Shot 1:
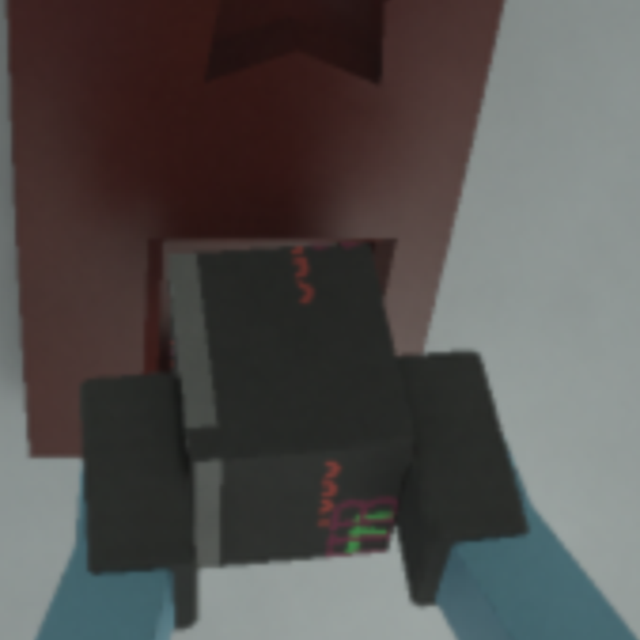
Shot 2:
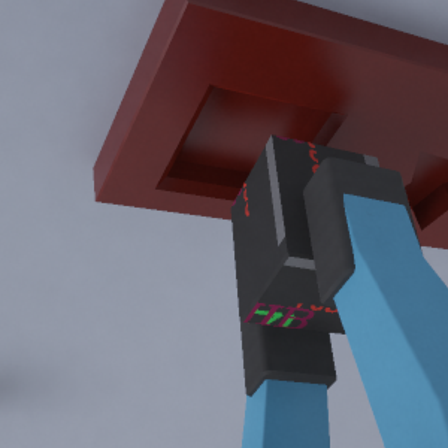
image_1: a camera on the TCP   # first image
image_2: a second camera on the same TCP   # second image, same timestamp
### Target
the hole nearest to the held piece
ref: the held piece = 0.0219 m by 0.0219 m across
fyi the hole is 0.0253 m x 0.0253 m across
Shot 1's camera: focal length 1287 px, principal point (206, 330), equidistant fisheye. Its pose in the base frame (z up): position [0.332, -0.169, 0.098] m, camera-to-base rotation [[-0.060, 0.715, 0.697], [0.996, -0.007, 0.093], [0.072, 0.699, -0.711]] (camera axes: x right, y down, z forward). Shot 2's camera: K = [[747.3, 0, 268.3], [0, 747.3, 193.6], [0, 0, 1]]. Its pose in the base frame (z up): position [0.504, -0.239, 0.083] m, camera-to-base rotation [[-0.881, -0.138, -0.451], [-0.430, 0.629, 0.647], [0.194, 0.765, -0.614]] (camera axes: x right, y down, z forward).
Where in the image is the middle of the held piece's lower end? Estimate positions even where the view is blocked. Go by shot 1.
(265, 310)
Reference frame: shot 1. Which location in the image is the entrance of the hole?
(263, 328)
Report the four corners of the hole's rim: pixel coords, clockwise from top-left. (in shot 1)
(164, 250), (378, 251), (349, 396), (157, 398)
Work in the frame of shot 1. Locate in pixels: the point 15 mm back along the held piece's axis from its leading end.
(282, 416)
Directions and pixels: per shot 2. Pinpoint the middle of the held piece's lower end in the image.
(301, 181)
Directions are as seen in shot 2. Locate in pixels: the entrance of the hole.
(249, 152)
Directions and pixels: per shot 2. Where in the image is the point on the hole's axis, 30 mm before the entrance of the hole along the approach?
(280, 279)
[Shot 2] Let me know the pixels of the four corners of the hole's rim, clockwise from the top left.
(215, 94), (334, 120), (277, 201), (167, 184)
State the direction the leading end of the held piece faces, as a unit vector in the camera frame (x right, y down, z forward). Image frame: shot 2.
[-0.09, -0.77, 0.64]
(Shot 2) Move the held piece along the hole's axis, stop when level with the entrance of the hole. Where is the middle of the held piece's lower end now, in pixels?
(294, 156)
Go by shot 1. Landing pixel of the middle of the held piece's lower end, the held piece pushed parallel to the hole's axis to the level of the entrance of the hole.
(259, 271)
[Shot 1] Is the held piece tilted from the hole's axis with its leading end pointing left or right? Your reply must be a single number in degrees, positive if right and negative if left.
-0.5
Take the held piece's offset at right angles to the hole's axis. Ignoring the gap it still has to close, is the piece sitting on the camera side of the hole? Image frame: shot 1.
Yes
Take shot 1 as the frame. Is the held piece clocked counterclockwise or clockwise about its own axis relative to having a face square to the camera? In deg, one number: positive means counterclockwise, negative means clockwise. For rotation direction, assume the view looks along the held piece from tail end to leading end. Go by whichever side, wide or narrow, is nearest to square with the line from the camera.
-8.1
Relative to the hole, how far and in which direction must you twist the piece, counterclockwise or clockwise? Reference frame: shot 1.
Twist it 3.8° clockwise.
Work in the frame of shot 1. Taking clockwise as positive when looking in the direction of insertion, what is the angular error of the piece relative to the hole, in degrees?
-3.8°
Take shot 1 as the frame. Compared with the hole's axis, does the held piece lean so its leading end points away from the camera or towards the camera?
Towards
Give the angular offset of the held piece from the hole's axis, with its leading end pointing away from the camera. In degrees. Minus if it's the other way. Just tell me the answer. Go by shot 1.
-5.9
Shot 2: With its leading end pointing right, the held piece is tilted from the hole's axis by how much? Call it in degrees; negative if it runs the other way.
+5.5
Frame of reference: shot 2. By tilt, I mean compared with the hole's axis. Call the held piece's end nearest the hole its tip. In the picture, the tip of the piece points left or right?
right
